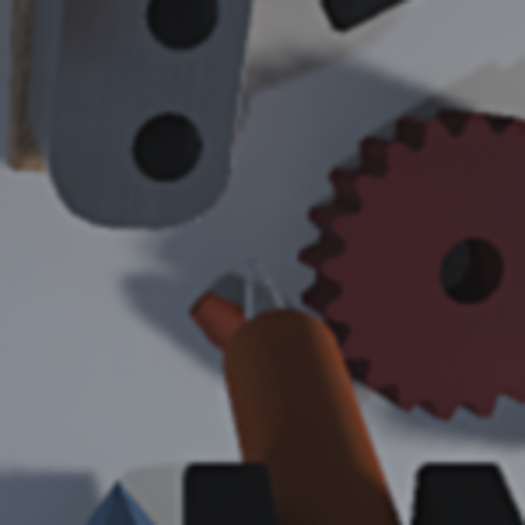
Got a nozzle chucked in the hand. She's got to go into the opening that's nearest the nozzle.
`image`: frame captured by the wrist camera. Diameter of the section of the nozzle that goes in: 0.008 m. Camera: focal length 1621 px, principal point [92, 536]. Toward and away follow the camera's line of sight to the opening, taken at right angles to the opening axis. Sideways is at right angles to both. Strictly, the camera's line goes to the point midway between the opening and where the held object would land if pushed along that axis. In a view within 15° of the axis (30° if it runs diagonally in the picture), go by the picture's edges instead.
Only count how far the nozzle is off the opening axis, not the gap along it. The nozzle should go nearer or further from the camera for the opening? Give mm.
Nearer, 4.2 mm.

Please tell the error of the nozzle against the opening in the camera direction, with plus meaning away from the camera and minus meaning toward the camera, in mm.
+4.2 mm

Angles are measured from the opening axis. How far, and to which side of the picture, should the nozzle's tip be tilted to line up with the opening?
6° to the left

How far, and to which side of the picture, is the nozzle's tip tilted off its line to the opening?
6° to the right

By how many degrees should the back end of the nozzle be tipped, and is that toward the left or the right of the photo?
6°, toward the right.

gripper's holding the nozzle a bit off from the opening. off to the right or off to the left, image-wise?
to the right

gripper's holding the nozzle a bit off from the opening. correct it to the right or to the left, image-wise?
to the left

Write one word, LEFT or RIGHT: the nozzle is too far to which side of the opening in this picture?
RIGHT
